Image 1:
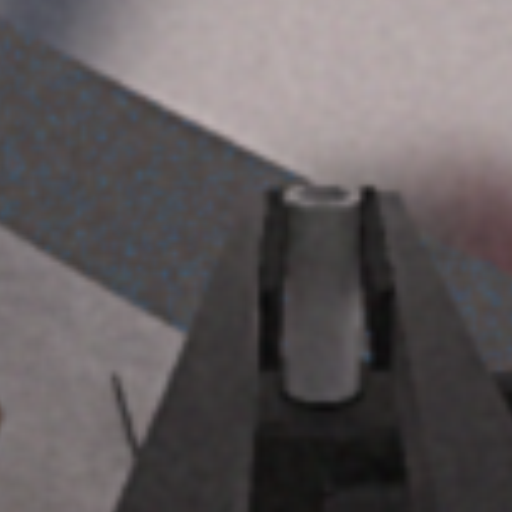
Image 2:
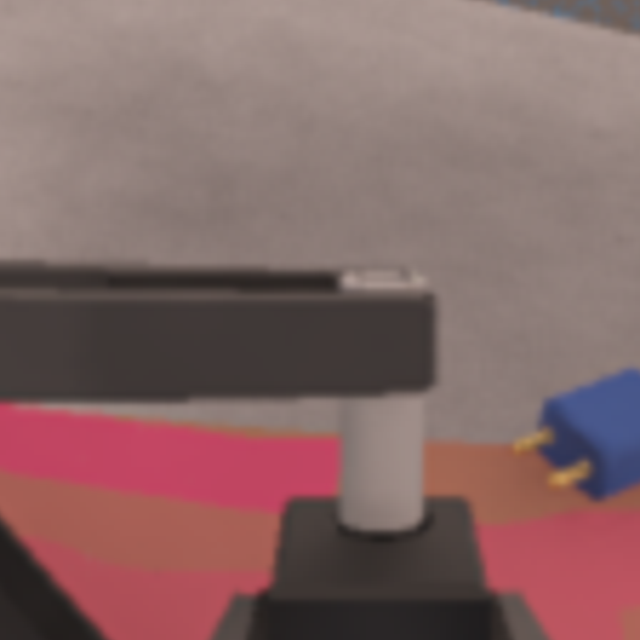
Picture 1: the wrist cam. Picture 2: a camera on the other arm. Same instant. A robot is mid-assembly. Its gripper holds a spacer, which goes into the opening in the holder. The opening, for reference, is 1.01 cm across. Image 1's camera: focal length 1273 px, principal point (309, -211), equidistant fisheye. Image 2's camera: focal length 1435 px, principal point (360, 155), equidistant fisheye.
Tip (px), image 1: (322, 386)
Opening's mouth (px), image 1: (322, 387)
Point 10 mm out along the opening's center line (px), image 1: (323, 320)
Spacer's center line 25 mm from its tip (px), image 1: (322, 210)
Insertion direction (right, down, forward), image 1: [-0.01, 1.00, -0.01]
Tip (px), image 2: (380, 517)
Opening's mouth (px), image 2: (381, 519)
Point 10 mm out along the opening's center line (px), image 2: (381, 434)
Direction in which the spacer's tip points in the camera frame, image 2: [-0.01, 1.00, 0.08]
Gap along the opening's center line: 0.0002 m
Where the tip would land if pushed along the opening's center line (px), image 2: (380, 519)
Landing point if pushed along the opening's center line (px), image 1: (322, 388)
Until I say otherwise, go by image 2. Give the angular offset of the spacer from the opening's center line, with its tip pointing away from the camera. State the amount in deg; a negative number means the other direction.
-1
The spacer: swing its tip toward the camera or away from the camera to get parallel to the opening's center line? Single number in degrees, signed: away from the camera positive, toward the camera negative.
1
